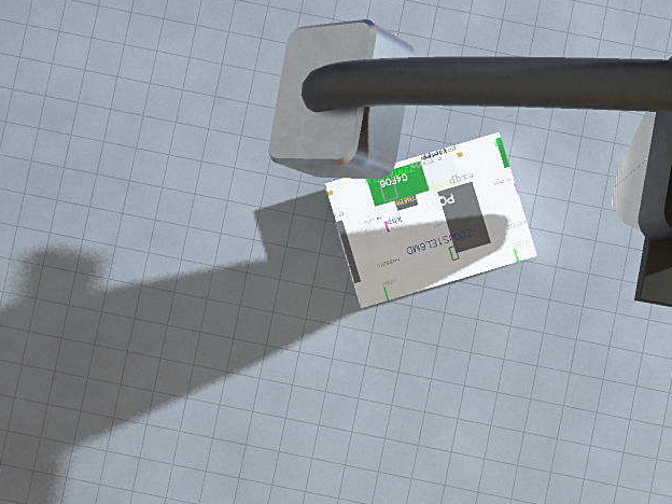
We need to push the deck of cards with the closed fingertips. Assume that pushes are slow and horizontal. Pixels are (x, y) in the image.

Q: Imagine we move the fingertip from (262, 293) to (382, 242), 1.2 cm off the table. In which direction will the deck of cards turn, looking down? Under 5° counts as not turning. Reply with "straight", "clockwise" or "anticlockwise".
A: straight

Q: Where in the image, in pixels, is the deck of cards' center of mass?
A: (428, 221)

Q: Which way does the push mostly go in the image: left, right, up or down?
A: right
